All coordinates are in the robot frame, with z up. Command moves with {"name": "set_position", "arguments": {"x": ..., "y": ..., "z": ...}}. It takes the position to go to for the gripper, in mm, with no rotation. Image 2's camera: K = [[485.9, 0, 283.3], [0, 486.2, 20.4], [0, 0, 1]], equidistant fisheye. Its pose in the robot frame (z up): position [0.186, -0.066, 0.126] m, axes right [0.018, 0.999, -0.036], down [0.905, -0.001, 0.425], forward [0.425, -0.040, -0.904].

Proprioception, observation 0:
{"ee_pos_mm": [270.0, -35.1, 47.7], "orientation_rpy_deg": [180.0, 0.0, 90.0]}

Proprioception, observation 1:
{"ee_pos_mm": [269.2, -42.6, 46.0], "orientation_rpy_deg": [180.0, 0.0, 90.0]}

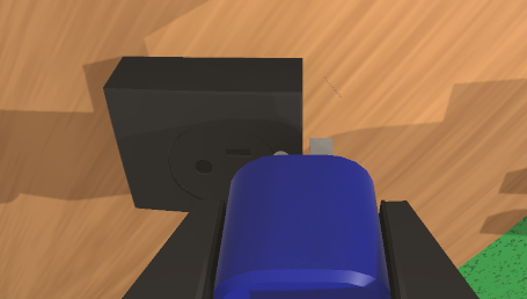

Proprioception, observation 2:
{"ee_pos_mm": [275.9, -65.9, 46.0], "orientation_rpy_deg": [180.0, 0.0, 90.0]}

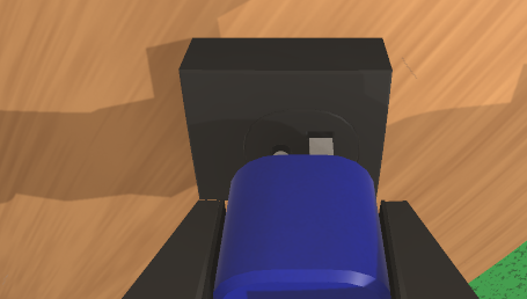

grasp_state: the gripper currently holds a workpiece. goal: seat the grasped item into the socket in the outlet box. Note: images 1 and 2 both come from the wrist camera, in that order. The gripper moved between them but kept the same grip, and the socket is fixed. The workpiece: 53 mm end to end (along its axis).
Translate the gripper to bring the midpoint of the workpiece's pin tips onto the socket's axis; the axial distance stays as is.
{"name": "set_position", "arguments": {"x": 275.9, "y": -66.0, "z": 46.0}}

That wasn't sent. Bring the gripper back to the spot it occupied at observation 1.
{"name": "set_position", "arguments": {"x": 269.2, "y": -42.6, "z": 46.0}}

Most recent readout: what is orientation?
[180.0, 0.0, 90.0]

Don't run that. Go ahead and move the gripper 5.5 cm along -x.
{"name": "set_position", "arguments": {"x": 220.9, "y": -65.9, "z": 46.0}}
